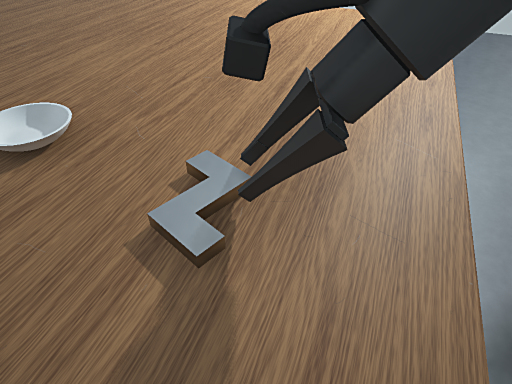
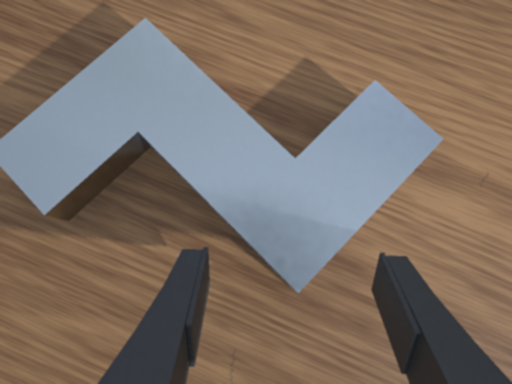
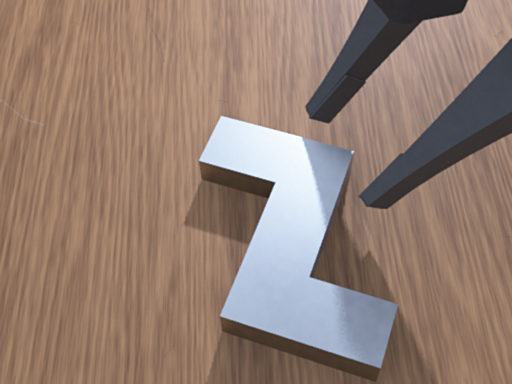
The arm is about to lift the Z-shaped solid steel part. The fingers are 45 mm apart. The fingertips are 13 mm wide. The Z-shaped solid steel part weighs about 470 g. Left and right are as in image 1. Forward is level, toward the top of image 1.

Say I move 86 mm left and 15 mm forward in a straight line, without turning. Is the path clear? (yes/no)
no
